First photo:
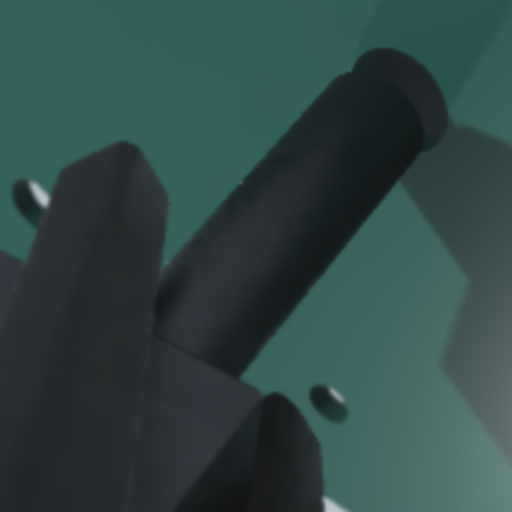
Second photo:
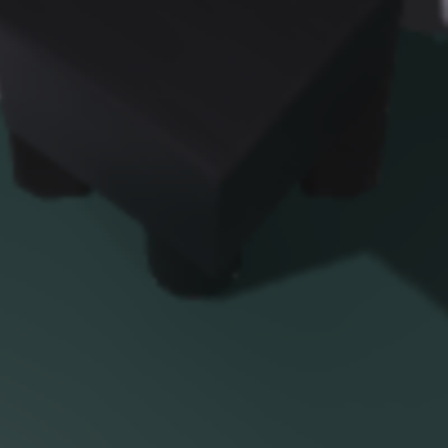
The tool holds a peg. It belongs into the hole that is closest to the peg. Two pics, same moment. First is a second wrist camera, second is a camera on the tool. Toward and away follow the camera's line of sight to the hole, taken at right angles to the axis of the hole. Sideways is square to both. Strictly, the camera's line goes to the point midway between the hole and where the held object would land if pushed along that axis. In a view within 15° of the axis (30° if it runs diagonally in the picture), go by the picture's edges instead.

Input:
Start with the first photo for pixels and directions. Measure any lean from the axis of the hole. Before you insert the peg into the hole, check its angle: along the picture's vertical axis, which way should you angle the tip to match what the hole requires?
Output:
Down
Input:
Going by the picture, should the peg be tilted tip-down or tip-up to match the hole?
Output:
tip-down
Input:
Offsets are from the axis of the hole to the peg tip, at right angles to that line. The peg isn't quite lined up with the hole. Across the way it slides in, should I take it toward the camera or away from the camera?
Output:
toward
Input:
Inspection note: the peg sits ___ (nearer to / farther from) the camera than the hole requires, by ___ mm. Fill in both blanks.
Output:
Farther from, 0.8 mm
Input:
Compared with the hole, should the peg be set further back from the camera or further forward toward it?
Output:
Further forward
